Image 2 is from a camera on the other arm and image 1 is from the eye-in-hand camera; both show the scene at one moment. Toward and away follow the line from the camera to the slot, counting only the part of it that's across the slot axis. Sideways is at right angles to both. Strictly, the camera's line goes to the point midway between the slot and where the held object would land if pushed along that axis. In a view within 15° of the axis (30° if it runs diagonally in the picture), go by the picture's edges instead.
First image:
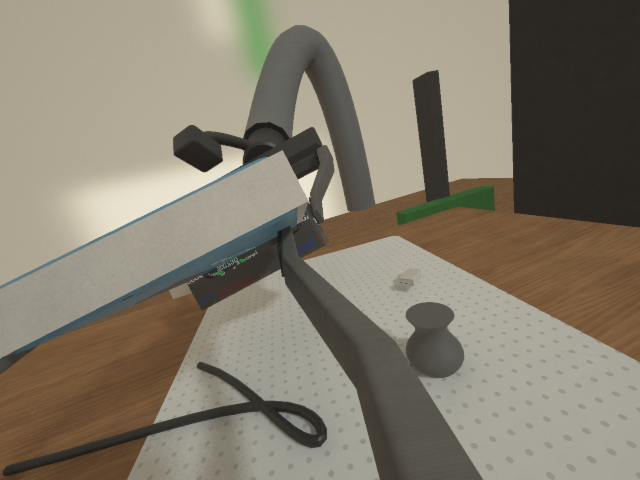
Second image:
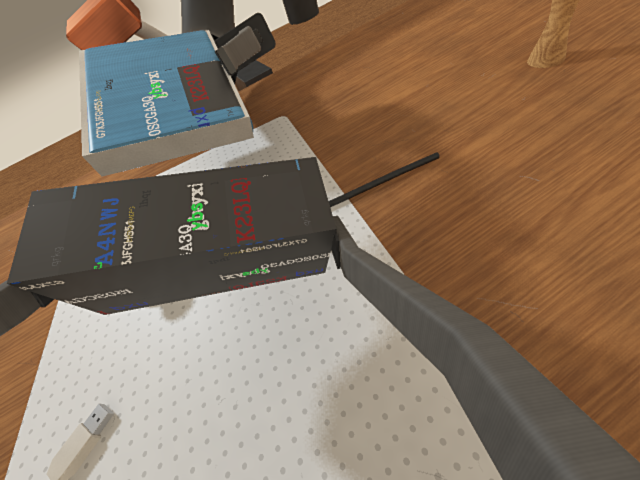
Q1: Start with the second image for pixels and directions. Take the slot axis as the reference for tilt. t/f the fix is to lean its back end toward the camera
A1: true

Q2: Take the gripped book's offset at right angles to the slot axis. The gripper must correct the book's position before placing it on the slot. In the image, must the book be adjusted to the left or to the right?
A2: To the right

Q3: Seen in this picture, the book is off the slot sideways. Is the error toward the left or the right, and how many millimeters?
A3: Toward the left, 6.0 mm

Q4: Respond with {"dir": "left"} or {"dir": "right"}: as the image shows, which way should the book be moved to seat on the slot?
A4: {"dir": "right"}

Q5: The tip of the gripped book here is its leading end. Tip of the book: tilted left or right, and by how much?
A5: Right by 9°

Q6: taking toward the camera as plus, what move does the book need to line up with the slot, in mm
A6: +2.8 mm

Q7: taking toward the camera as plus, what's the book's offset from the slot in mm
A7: -2.8 mm

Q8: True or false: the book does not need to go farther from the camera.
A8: True
